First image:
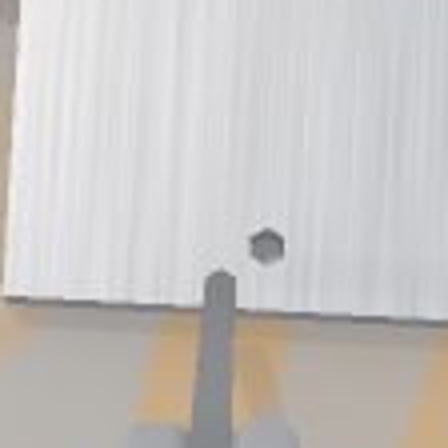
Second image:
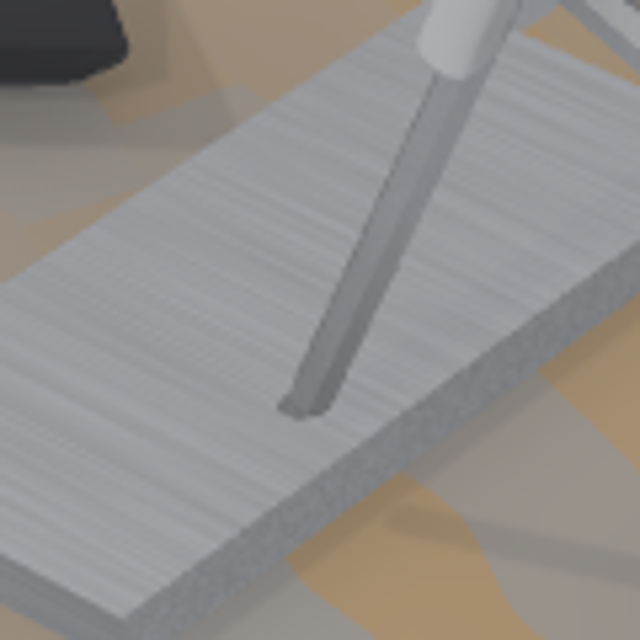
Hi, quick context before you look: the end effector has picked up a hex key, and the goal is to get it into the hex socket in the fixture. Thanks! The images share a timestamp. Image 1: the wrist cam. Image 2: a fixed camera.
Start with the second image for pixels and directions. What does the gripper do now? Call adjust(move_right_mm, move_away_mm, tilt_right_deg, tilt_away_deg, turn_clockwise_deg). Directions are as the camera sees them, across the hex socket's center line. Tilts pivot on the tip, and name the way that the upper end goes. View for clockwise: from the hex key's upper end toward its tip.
adjust(-0.7, 8.0, -18, 19, 3)

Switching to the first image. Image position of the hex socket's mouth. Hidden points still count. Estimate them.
(267, 247)

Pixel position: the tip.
(221, 285)

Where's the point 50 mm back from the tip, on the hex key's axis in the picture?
(210, 434)

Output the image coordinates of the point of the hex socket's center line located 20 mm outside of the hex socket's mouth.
(273, 209)

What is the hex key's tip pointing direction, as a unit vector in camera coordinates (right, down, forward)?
[0.00, -0.37, 0.93]

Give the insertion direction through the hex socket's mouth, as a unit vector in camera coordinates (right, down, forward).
[-0.03, 0.07, 1.00]

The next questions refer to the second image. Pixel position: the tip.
(310, 397)

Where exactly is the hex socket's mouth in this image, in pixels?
(303, 404)

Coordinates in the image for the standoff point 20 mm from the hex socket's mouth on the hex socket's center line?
(287, 215)

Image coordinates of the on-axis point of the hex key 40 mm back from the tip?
(442, 115)

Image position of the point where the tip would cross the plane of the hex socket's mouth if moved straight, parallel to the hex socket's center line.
(315, 460)

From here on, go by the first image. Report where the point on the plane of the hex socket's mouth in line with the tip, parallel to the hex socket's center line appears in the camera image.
(220, 295)

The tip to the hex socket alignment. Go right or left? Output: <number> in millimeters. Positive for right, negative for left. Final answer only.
5.5

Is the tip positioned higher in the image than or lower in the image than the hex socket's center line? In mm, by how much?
lower, 5.8 mm
